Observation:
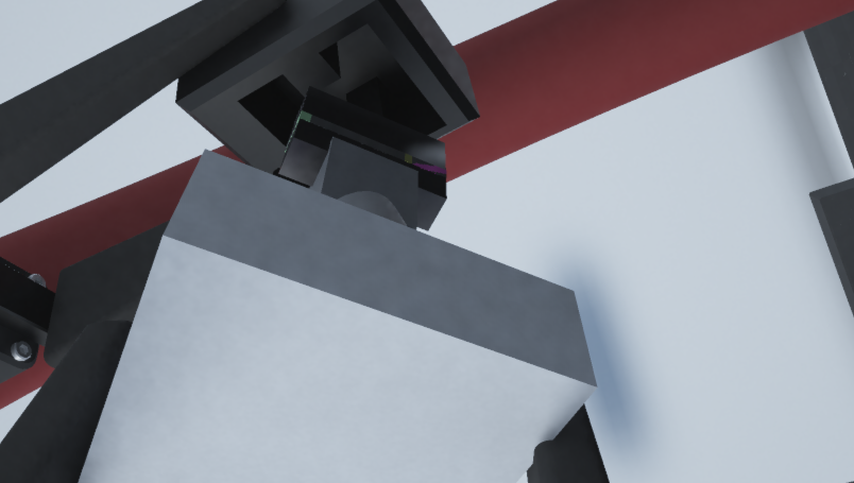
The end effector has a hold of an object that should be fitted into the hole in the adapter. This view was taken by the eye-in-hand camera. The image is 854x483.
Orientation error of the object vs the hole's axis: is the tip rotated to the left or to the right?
Right

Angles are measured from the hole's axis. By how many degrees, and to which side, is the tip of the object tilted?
8° to the right

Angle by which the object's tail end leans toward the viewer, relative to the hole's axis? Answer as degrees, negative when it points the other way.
+14

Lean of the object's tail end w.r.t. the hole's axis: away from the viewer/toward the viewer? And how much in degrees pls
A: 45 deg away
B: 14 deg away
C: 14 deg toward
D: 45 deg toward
C

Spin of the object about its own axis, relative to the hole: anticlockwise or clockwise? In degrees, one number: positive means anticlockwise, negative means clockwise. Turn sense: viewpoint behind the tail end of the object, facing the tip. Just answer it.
+34

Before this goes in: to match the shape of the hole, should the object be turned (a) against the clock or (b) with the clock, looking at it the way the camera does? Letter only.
b

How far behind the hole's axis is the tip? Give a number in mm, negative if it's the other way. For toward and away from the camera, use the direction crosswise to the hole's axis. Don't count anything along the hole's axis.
+1

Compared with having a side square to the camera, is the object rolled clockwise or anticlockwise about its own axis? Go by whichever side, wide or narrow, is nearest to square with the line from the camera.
Clockwise

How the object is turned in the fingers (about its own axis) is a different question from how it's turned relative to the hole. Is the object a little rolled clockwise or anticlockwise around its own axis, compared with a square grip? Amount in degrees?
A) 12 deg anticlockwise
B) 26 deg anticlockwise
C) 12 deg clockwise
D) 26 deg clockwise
D

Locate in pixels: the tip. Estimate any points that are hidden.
[351, 168]

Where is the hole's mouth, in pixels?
[346, 113]

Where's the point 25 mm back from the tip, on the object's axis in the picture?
[338, 249]

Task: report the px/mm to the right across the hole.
5.2

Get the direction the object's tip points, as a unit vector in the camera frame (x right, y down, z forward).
[-0.01, -0.57, 0.82]

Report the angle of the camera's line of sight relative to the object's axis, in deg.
31

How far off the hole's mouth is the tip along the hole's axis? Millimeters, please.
14 mm

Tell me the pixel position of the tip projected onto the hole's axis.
[351, 163]

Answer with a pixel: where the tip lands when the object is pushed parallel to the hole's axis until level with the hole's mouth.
[346, 118]

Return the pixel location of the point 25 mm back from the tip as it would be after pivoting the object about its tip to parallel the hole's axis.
[362, 275]
